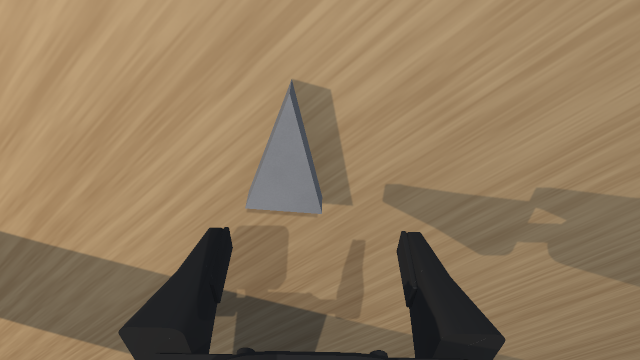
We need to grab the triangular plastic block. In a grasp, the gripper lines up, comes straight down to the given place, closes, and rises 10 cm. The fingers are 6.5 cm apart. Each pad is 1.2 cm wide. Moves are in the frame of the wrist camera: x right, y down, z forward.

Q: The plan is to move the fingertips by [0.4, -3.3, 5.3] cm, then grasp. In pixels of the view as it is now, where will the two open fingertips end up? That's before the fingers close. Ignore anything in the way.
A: [262, 158] and [386, 161]

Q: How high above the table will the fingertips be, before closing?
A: -0.6 cm

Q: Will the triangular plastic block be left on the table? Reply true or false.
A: true

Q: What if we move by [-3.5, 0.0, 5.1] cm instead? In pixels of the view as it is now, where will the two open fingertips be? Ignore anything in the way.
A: [187, 222] and [312, 225]

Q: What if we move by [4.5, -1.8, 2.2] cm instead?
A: [344, 189] and [490, 193]

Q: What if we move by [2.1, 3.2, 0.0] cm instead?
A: [286, 319] and [453, 323]
